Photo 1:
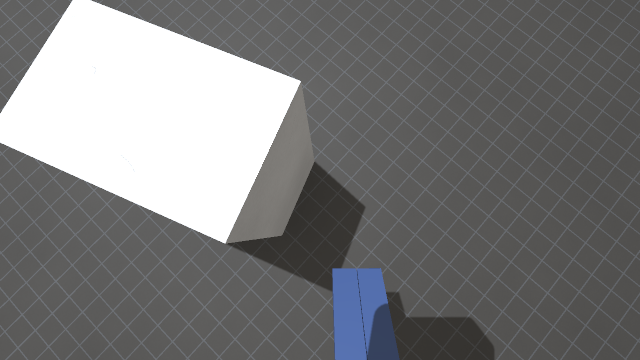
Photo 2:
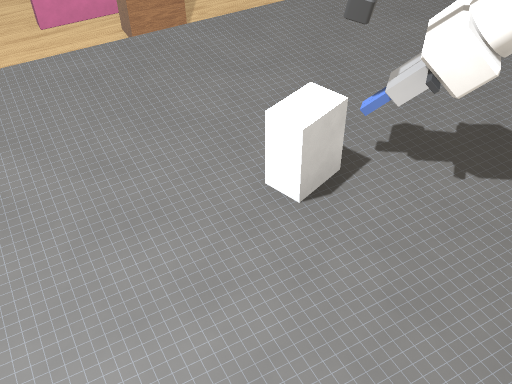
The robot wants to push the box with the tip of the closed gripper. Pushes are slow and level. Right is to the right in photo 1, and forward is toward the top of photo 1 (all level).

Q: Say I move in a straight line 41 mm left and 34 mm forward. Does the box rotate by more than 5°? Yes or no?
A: No

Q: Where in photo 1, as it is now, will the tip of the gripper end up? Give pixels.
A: (242, 180)
